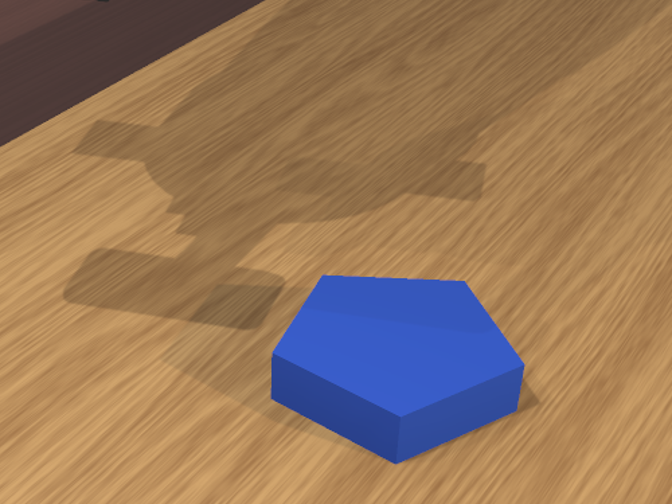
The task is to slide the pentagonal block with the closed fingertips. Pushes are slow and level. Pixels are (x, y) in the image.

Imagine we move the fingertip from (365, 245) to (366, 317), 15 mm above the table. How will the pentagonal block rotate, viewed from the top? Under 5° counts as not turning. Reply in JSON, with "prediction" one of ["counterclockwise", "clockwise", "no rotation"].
{"prediction": "counterclockwise"}
